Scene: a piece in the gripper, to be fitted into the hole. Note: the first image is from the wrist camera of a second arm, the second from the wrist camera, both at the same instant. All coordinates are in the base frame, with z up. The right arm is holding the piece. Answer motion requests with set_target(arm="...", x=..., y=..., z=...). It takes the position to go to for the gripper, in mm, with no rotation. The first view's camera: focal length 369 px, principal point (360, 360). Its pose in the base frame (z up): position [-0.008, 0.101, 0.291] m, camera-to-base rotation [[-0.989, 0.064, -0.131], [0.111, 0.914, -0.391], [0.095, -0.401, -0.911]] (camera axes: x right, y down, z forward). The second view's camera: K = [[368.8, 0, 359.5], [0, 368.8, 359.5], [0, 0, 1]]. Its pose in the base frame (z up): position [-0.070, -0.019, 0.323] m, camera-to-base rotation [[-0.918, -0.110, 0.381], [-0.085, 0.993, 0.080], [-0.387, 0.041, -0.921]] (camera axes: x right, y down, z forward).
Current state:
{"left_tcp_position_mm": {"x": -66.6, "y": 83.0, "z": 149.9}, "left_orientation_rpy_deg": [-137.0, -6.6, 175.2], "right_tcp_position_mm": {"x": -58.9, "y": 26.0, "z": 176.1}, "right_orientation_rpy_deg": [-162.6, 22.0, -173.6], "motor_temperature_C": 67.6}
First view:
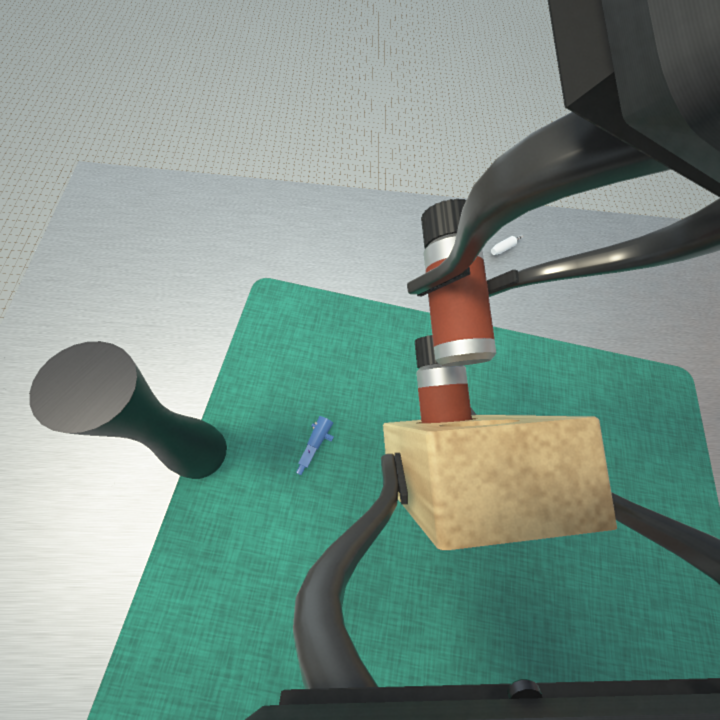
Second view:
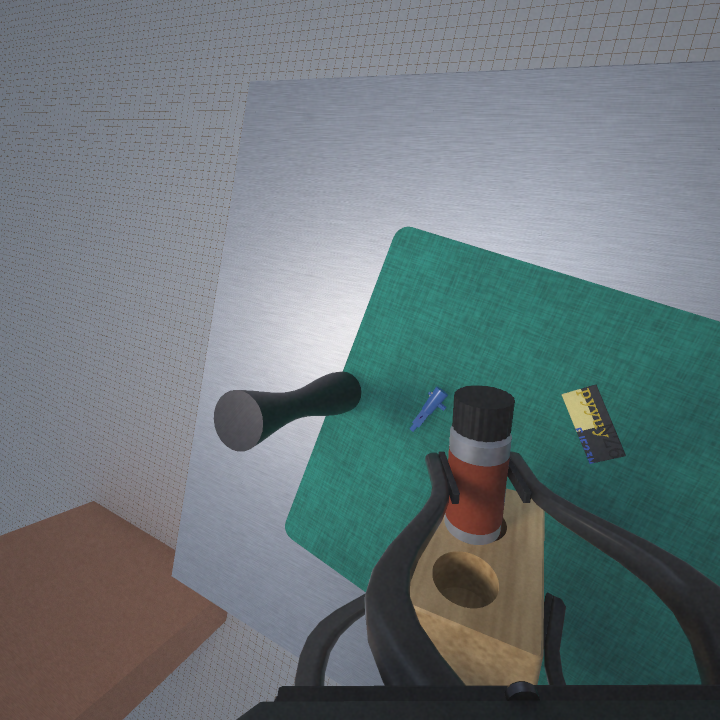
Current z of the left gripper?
149.9

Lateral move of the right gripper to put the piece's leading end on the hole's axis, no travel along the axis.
set_target(arm="right", x=-58.5, y=27.2, z=180.6)
